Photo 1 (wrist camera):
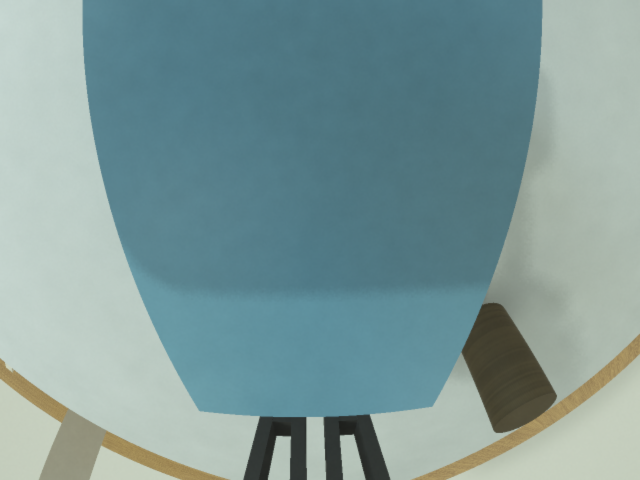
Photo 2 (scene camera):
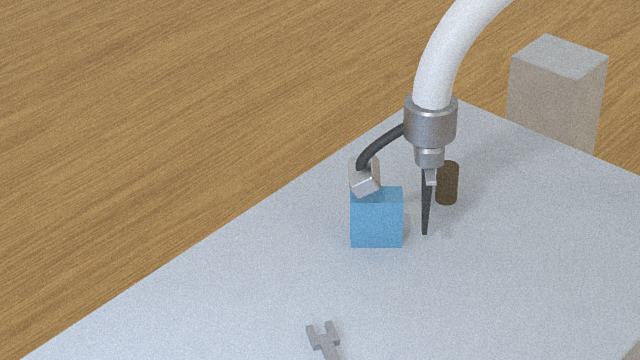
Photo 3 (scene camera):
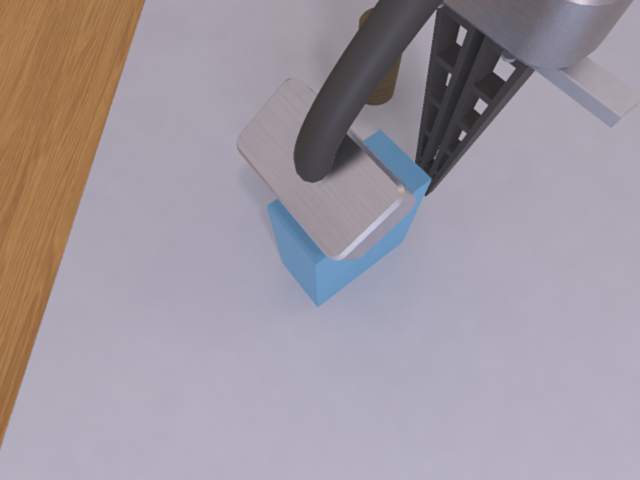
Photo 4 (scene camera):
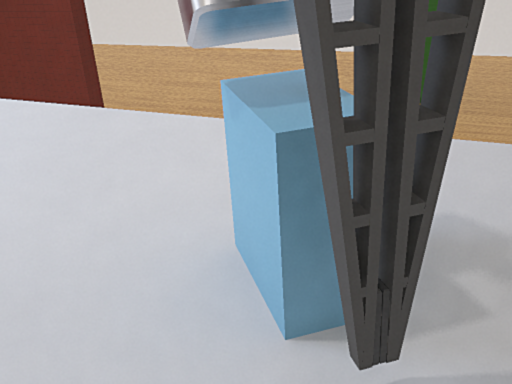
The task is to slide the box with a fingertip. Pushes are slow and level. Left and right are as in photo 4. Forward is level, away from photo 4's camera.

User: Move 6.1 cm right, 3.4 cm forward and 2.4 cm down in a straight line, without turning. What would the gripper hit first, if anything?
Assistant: The table
